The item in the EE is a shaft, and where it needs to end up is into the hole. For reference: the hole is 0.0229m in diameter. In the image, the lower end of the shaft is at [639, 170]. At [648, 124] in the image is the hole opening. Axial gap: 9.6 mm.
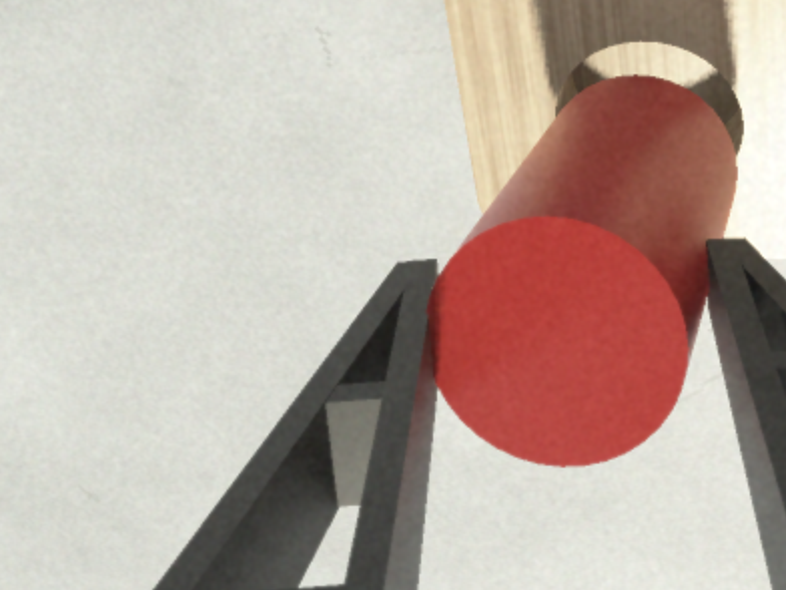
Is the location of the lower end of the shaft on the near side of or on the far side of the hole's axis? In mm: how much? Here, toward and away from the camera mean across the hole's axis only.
far side, 0.1 mm
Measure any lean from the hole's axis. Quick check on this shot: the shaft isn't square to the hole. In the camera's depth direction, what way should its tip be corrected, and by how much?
Toward the camera, 16°
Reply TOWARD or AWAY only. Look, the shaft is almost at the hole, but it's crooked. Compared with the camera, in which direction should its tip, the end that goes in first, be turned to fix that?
TOWARD
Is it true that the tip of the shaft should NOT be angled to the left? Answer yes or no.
no
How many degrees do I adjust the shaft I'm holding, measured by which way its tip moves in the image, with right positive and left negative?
-5°
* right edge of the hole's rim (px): [741, 143]
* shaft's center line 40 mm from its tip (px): [570, 312]
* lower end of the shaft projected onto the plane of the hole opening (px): [648, 124]
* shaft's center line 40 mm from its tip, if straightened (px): [588, 422]
